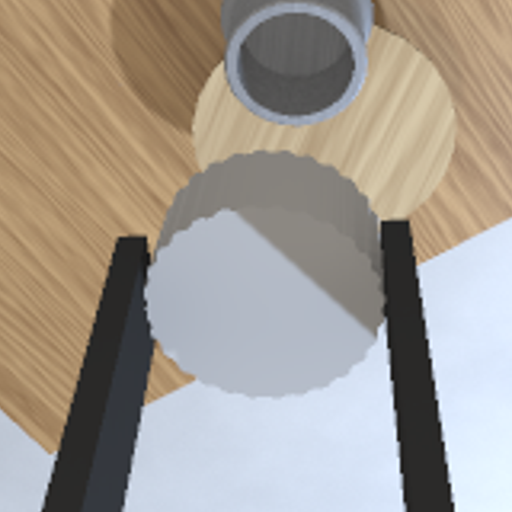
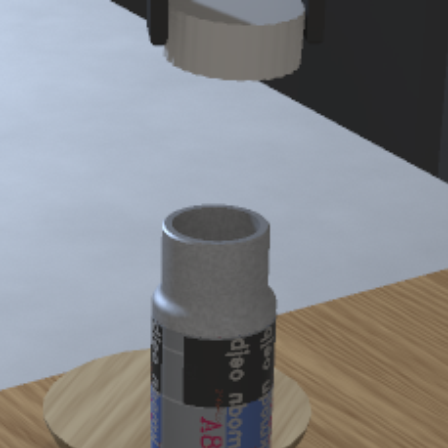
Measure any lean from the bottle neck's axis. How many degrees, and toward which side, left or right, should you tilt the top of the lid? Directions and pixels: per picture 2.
3 degrees, left
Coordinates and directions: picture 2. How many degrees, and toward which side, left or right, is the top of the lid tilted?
3 degrees, right
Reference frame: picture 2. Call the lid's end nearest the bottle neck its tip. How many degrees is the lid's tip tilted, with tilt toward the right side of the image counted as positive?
-3°
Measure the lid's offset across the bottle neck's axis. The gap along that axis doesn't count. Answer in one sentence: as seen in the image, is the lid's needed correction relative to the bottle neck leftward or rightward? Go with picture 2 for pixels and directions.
Its needed correction is leftward.
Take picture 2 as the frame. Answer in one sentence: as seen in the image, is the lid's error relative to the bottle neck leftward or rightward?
Its error is rightward.
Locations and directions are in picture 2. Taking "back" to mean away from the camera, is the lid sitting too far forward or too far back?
too far back
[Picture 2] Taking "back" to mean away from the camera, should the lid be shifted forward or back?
forward
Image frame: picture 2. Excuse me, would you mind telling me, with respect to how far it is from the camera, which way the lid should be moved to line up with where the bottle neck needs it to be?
Nearer the camera
